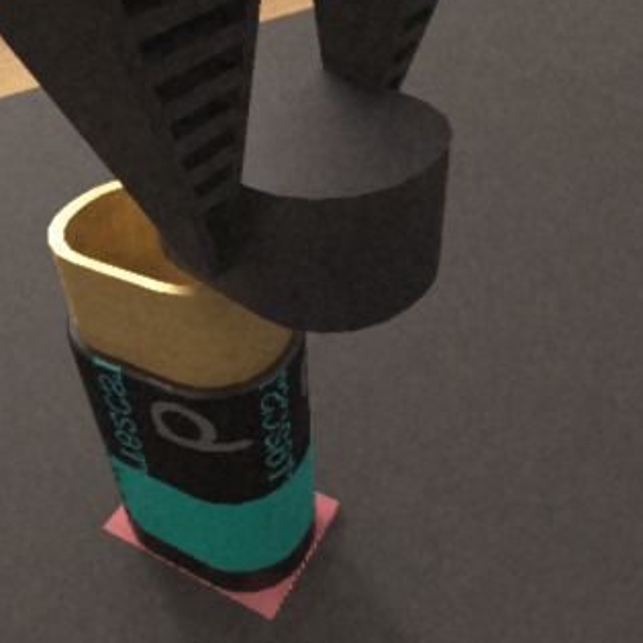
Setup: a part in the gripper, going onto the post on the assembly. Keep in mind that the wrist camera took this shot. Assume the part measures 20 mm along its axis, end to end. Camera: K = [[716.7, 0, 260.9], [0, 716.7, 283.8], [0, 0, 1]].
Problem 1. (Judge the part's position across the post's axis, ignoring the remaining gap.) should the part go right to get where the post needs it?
no
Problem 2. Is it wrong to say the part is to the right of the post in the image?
No
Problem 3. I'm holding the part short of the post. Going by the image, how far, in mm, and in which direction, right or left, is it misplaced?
18.5 mm, right
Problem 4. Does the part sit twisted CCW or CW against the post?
It sits twisted 14° CW.
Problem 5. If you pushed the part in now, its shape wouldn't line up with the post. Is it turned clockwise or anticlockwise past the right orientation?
It's turned clockwise past it.
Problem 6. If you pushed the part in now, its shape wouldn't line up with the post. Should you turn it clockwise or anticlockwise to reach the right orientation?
Turn it anticlockwise.
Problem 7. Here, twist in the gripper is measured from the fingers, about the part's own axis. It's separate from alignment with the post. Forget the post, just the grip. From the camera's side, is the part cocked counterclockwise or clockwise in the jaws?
clockwise
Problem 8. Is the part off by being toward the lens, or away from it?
Toward the lens, 8.3 mm.
